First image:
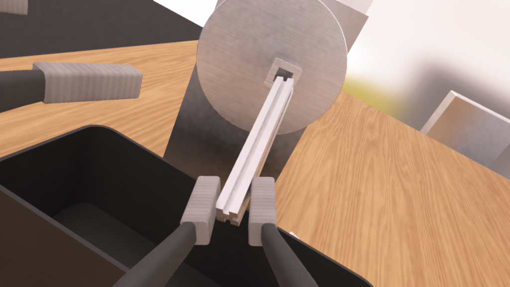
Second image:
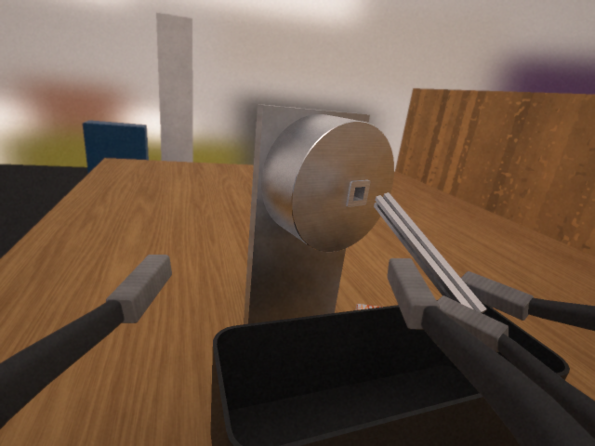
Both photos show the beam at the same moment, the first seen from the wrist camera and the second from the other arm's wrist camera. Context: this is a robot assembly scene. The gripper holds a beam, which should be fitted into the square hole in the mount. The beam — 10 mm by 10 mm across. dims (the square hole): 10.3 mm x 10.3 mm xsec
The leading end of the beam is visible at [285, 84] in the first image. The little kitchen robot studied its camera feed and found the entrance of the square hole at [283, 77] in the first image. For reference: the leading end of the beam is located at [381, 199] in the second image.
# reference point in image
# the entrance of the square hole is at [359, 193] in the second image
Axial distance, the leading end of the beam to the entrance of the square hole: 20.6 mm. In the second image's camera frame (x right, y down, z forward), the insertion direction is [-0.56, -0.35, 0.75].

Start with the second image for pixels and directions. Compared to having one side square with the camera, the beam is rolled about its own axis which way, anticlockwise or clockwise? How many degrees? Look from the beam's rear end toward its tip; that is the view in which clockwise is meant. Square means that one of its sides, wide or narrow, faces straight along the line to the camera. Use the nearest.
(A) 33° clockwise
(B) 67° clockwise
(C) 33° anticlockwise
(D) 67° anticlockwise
A
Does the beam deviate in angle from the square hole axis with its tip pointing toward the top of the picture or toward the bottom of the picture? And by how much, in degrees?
Up, 24°
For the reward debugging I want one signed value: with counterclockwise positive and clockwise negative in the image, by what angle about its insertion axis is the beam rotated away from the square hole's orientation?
21°
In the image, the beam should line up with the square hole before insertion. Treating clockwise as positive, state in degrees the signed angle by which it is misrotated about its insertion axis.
-21°
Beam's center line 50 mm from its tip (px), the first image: [259, 143]
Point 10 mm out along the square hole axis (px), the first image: [282, 81]
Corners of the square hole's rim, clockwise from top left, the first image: [279, 66], [293, 73], [286, 87], [272, 81]
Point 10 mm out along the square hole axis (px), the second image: [368, 197]
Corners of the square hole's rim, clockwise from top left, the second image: [355, 187], [365, 186], [362, 199], [352, 201]
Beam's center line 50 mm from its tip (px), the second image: [425, 254]
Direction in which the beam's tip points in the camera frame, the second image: [-0.39, -0.71, 0.59]
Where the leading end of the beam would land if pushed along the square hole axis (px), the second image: [360, 191]
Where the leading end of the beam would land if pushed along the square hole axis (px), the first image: [285, 75]
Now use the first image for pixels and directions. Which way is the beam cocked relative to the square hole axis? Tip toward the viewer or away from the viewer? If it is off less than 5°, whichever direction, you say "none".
Toward
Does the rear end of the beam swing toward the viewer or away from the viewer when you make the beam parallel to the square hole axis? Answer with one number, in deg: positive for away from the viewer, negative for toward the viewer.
-19
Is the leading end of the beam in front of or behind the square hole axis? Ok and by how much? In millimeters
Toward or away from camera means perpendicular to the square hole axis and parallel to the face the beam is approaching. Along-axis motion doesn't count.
In front, 1.5 mm
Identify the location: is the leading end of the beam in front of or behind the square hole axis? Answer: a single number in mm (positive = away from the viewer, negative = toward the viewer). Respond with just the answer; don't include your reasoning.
-1.5
